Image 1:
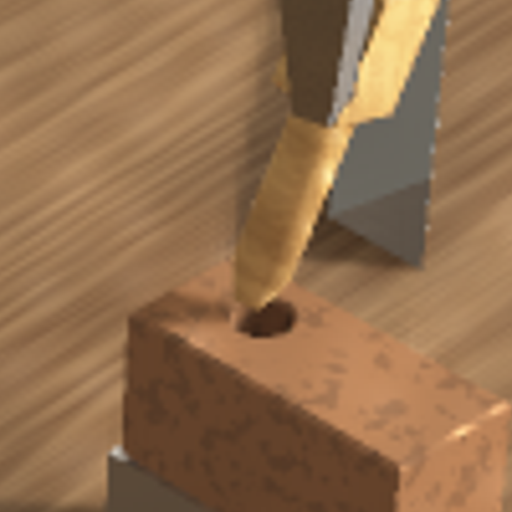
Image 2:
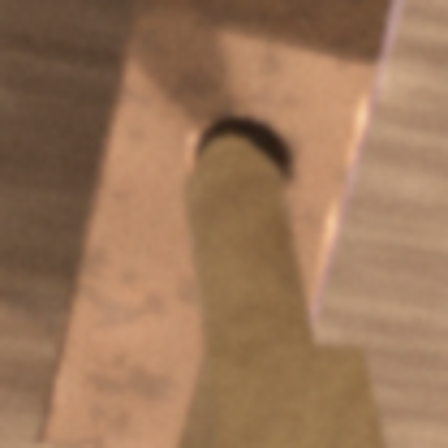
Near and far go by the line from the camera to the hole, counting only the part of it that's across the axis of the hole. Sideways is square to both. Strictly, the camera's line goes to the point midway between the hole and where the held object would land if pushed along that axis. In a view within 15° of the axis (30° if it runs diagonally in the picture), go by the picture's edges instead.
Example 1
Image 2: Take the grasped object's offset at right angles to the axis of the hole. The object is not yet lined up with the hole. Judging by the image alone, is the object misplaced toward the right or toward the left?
Toward the left

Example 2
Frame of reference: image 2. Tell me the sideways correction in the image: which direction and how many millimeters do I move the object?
Right, 1 mm

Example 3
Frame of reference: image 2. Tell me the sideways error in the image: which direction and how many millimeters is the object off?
Left, 1 mm

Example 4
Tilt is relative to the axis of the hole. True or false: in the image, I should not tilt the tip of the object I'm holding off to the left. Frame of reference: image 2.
True

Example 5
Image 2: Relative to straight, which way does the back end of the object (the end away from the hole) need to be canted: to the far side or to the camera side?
Camera side

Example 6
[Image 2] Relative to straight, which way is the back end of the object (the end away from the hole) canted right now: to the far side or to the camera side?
Far side

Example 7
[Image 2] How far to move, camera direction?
1 mm away from the camera.

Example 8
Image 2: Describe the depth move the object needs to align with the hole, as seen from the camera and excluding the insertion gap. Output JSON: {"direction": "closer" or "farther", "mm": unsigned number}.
{"direction": "farther", "mm": 1}

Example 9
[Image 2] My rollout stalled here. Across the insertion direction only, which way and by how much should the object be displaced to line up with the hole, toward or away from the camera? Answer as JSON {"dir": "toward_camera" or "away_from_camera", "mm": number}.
{"dir": "away_from_camera", "mm": 1}
